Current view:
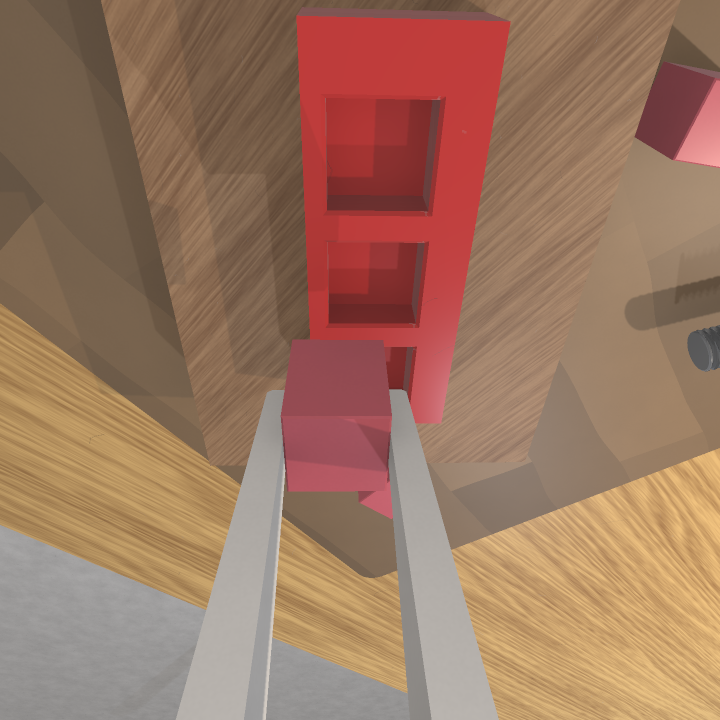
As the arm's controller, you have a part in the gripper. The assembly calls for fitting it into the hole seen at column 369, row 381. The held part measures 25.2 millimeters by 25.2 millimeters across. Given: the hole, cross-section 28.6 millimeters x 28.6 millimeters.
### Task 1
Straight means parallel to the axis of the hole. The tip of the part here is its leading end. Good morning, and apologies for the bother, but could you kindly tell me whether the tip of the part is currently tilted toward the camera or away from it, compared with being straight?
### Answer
Away
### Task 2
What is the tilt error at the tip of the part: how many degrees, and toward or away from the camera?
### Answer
3° away from the camera
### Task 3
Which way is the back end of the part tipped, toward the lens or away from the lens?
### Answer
Toward the lens
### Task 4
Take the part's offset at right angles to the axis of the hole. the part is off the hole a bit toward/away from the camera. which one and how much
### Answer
toward, 22.3 mm
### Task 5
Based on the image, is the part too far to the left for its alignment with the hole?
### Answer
Yes
